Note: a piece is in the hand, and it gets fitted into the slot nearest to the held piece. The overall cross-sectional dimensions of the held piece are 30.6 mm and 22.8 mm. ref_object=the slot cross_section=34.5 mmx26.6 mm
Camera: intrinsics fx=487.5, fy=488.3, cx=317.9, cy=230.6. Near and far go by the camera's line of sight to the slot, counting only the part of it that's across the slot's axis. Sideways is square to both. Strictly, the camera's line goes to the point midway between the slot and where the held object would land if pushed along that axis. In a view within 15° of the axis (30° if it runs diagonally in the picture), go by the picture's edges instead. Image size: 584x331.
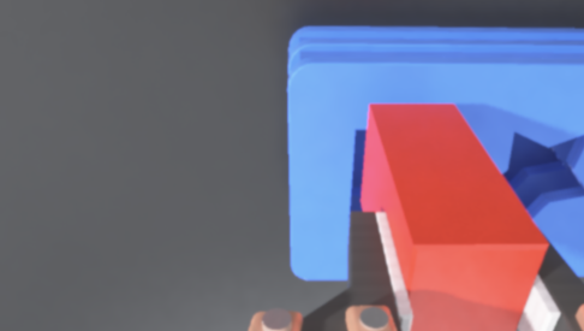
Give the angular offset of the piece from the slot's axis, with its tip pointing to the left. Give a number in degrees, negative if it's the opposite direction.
0.0
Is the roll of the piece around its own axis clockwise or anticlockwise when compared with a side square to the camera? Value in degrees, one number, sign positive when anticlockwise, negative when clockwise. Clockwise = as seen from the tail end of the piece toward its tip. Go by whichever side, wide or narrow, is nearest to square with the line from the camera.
-25.0
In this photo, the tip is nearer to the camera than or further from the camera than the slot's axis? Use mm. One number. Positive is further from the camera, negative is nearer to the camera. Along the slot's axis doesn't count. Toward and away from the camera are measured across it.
-13.0
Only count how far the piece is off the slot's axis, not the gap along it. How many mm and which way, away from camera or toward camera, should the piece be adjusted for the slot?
13.0 mm away from the camera.
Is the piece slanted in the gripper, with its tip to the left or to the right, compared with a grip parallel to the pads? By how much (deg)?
0.0 degrees
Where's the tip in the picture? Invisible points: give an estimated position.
(404, 154)
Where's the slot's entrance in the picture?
(393, 179)
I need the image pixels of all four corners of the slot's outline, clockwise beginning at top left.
(355, 129), (444, 129), (426, 223), (348, 224)
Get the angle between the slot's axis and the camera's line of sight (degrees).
32.8
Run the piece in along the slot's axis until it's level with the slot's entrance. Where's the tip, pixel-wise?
(398, 139)
